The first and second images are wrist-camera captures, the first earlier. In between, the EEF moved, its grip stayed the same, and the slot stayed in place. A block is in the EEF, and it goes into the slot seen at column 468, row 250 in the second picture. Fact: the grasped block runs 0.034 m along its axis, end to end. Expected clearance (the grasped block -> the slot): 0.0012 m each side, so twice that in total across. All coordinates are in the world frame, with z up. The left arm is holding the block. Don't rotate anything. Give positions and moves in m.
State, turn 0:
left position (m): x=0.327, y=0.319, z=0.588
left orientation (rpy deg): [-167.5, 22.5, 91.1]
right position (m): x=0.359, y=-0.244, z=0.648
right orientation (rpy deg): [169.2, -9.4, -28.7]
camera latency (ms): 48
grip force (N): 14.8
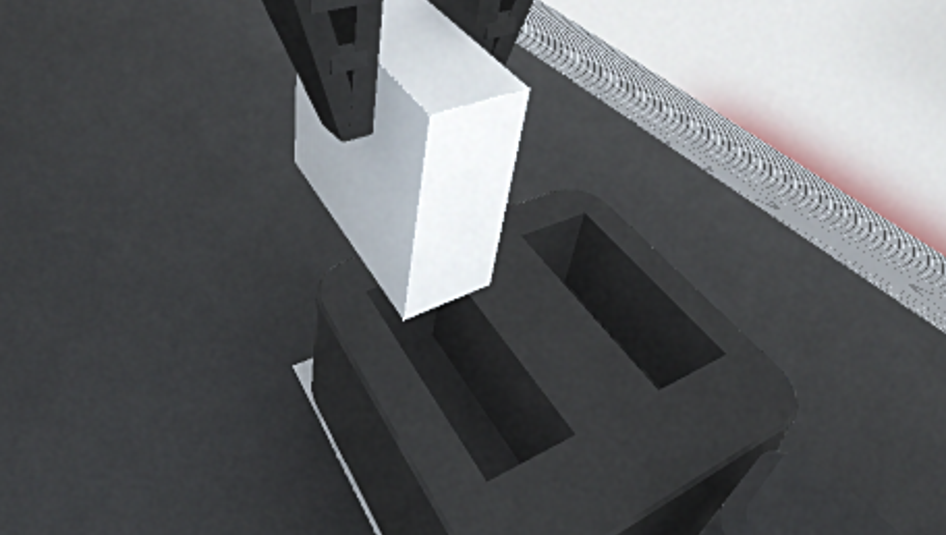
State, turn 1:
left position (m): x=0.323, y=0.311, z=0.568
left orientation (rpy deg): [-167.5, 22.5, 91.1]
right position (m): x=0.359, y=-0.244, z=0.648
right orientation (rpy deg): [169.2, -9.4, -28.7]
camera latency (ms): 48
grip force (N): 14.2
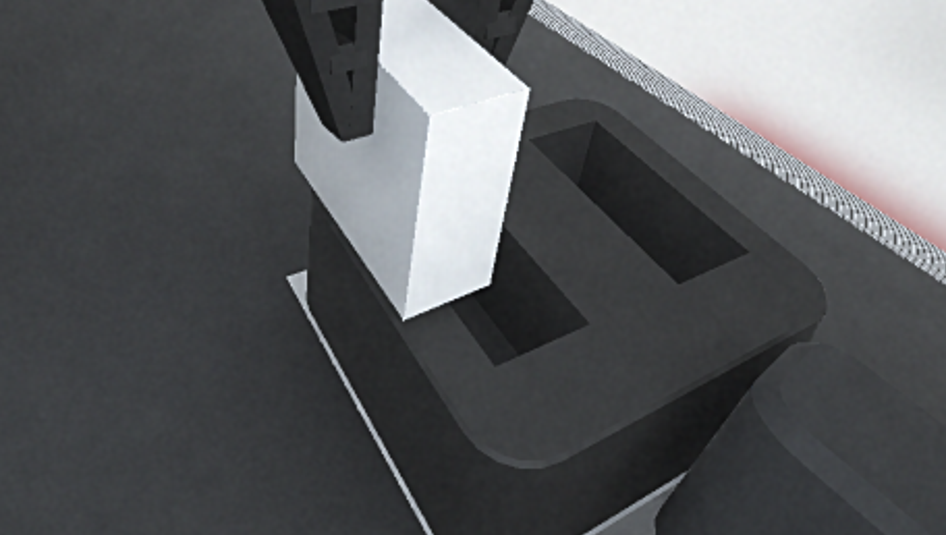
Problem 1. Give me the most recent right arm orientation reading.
[169.2, -9.4, -28.7]
